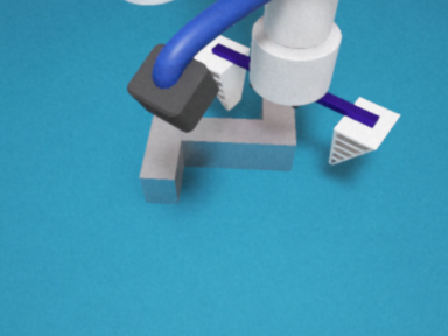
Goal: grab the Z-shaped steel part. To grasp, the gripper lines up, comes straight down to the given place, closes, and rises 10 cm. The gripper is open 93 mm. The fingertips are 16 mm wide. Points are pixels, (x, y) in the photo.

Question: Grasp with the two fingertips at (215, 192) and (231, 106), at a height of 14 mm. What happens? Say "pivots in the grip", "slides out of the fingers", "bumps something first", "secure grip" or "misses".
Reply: secure grip
